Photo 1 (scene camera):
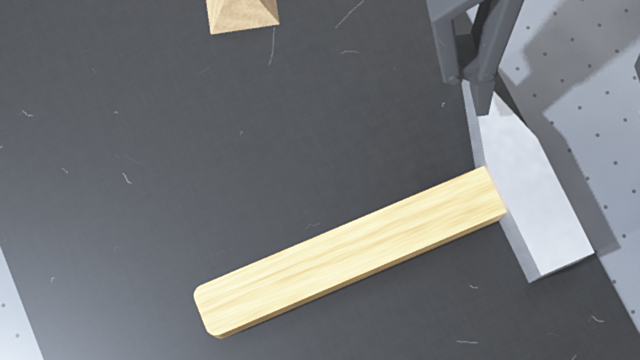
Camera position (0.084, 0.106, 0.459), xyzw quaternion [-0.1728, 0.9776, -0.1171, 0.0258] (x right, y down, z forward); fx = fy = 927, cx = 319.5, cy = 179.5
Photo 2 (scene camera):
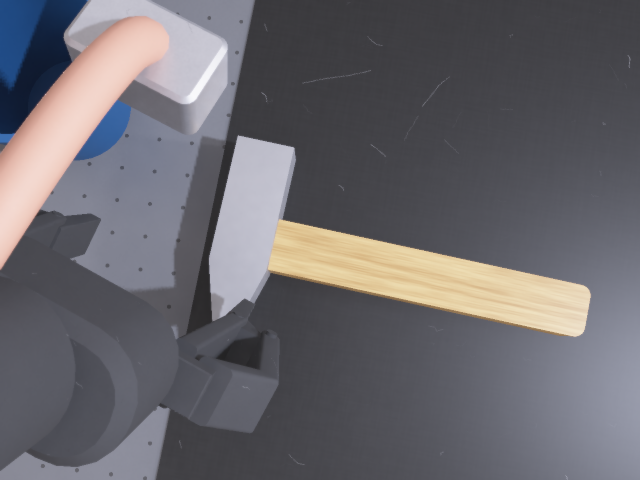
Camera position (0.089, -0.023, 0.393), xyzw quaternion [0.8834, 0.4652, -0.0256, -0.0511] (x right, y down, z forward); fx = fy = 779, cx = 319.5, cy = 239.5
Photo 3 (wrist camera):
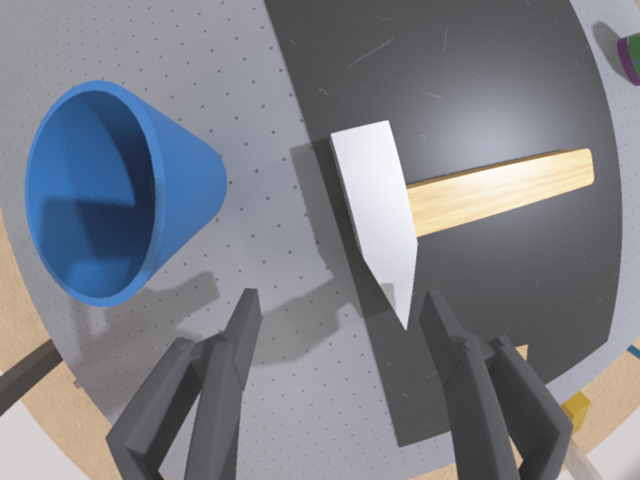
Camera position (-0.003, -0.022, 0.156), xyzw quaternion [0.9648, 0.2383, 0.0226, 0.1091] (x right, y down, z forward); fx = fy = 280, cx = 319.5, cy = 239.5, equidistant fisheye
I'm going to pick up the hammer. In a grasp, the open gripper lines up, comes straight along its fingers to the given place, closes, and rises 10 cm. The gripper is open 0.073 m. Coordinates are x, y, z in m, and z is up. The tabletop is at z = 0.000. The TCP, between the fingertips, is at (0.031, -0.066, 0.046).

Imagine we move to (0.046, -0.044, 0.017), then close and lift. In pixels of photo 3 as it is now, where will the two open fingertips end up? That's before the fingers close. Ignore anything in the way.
(315, 259) and (446, 260)

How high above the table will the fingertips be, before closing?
0.017 m

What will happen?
It's held firmly, and lifts cleanly.
